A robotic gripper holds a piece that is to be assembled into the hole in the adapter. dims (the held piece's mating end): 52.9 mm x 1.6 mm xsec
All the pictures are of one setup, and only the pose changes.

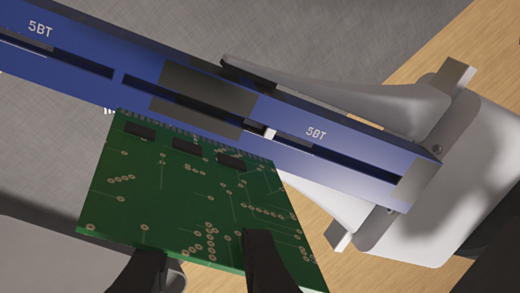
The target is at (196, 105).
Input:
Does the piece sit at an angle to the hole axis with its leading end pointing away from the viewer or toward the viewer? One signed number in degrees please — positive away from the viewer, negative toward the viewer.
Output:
-1
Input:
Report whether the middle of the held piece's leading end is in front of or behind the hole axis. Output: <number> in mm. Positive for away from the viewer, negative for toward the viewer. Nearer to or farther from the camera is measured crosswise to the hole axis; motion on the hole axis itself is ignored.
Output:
2.8
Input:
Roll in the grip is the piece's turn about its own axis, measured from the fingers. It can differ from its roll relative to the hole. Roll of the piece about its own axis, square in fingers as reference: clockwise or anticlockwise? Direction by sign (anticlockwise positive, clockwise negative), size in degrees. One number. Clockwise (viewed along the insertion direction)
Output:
-21
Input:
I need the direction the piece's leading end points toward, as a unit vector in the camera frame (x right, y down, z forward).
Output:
[-0.07, -0.49, 0.87]

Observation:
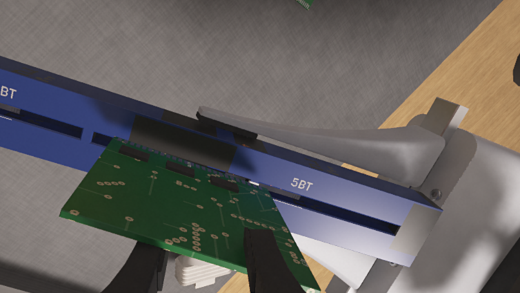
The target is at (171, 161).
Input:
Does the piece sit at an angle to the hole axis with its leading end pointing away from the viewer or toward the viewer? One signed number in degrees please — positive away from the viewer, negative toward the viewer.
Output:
3
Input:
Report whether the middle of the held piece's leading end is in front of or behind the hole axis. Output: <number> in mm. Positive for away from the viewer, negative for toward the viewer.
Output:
-1.5
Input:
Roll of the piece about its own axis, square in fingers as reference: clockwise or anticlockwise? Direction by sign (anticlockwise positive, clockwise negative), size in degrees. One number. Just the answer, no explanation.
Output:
-19
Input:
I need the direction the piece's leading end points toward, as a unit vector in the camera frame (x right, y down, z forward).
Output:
[-0.05, -0.30, 0.95]

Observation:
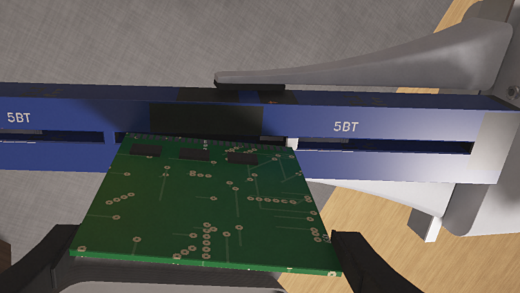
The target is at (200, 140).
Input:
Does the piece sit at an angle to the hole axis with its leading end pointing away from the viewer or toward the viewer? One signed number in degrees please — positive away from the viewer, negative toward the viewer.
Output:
0
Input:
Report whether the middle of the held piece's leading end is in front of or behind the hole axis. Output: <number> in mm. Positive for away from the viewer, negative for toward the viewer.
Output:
0.1
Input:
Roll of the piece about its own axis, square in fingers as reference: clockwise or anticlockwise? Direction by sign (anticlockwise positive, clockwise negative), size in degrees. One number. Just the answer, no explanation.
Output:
-4
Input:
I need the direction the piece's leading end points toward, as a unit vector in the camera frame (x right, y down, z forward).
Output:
[0.01, -0.45, 0.89]

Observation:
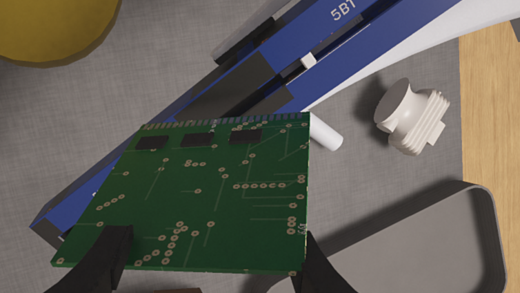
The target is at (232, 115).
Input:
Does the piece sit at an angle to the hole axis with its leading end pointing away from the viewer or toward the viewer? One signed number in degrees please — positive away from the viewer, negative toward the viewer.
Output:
-8
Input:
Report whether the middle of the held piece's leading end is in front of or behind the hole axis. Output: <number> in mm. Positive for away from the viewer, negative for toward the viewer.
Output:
-2.7
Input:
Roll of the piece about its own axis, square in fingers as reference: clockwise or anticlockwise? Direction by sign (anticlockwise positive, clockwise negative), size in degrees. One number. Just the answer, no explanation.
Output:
13
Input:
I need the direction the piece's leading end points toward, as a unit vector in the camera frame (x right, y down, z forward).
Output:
[0.21, -0.58, 0.78]

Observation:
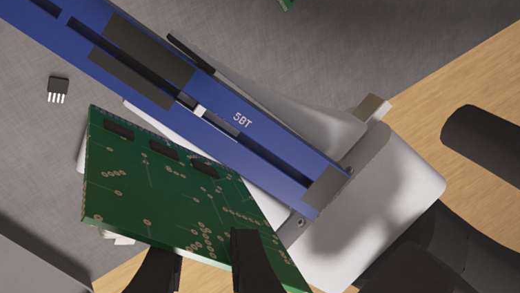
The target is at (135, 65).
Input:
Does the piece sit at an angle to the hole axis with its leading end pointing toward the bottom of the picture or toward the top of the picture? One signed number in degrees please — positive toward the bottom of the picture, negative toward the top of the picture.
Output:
-6
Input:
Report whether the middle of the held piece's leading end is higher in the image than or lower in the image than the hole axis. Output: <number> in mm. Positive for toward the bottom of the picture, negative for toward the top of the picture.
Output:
19.7
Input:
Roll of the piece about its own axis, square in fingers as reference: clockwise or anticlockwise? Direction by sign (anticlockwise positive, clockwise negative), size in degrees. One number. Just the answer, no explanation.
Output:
-31
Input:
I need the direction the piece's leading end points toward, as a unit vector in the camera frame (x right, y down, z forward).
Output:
[-0.23, -0.45, 0.86]

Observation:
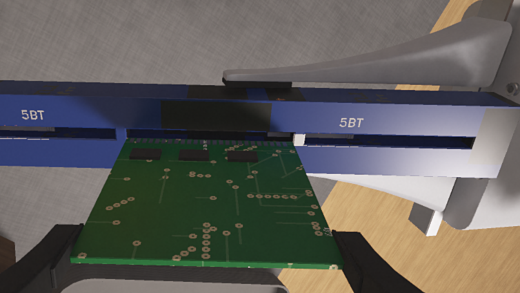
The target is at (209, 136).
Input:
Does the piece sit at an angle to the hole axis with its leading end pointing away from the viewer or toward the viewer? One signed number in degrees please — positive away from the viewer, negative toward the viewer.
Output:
0
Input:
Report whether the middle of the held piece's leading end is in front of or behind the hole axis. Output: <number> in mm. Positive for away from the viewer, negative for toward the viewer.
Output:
0.0
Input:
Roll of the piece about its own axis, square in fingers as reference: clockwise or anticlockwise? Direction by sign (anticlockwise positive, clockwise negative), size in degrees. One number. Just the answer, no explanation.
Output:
0
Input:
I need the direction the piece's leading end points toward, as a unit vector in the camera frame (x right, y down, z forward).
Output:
[0.01, -0.45, 0.89]

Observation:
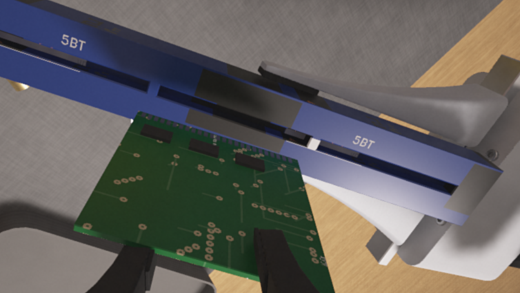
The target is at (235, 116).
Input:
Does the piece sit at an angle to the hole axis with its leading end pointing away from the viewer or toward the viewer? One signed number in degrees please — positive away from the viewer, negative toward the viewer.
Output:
-1
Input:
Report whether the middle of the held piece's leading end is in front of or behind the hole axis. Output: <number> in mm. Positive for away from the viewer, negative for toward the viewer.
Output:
1.9
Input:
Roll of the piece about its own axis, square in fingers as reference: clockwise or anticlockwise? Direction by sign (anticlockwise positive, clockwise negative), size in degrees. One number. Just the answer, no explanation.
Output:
-16
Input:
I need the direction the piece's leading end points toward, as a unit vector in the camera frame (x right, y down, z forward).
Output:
[0.06, -0.48, 0.87]
